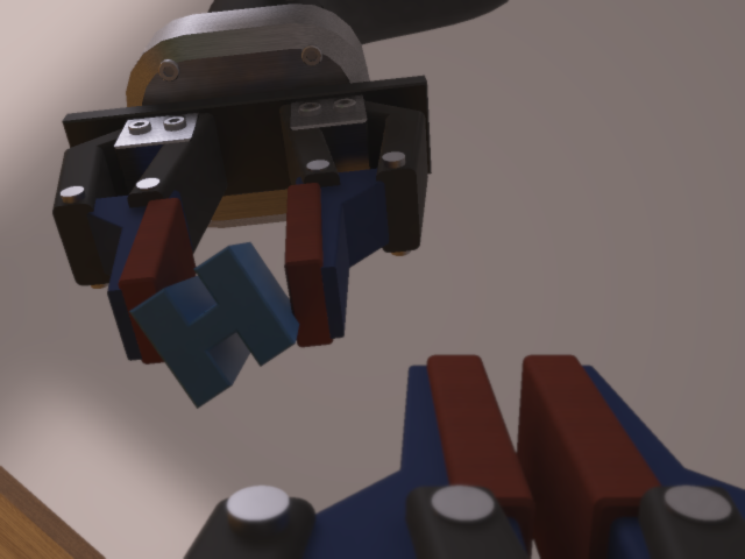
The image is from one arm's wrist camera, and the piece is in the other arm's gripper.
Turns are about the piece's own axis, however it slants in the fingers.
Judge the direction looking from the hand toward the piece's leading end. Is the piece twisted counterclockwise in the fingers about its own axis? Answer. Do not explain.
no

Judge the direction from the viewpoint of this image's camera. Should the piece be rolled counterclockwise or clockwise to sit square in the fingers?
clockwise
